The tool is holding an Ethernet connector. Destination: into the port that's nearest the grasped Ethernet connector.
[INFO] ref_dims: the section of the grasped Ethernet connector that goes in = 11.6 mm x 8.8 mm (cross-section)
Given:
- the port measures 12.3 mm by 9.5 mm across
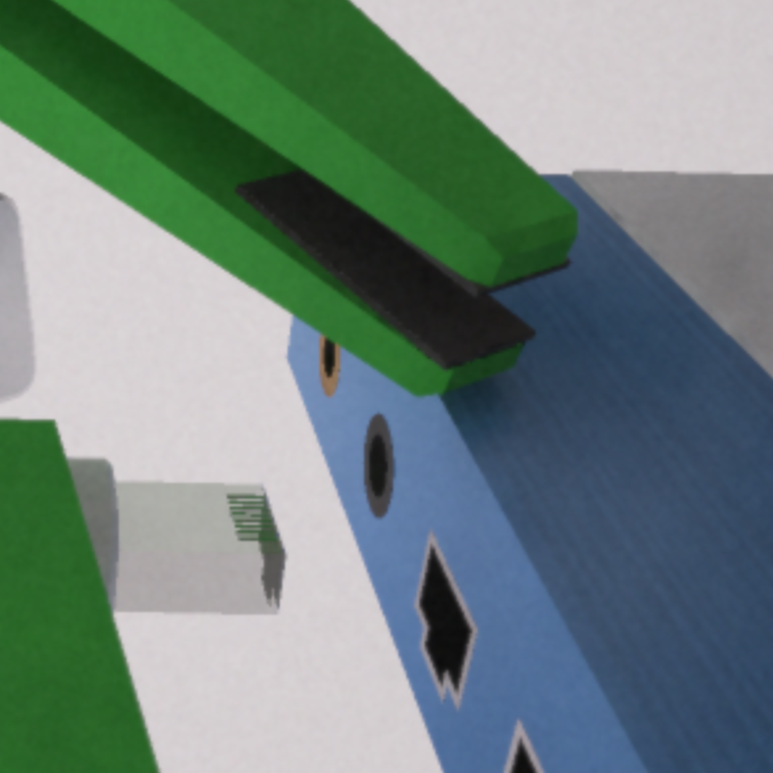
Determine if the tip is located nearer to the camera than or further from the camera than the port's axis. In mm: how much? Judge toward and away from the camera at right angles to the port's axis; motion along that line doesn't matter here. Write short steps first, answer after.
Tip at (271, 547), port at (444, 616)
Gap along the axis ≈ 15.0 mm
Pushed straight in, it lands at (431, 551)
Its miss has a component of 10.2 px further from the camera
Scale that way ≈ 3.58 px/mm
Offset = 10.2 / 3.58 = 2.8 mm
So: Further, 2.8 mm
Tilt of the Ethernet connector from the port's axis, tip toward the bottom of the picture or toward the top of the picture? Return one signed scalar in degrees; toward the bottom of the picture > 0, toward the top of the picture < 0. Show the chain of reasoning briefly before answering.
Tip at (271, 547)
10 mm back along its center line: (164, 545)
If it were straight, that would be at (164, 545)
The difference has a component of 0.0 px toward the top of the picture
At about 10.86 px/mm, that's 0.0 / 10.86 = 0.0 mm
Its back end leans asin(0.0 / 10) = 0° that way
So: 0
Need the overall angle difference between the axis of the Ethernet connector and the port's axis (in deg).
0 degrees
